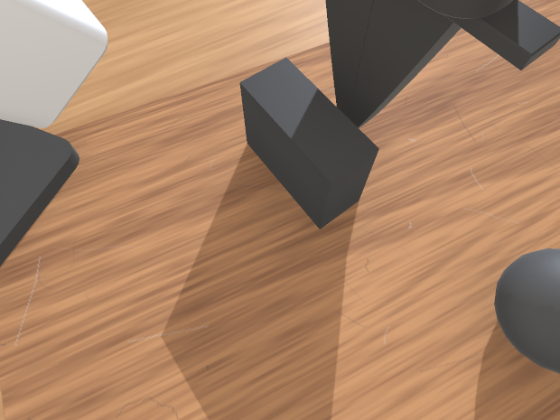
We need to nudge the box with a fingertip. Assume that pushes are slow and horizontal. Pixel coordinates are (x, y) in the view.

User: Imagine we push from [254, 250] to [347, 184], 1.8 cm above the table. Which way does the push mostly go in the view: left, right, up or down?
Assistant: right

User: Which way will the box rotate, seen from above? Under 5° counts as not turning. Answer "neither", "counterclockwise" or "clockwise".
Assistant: counterclockwise
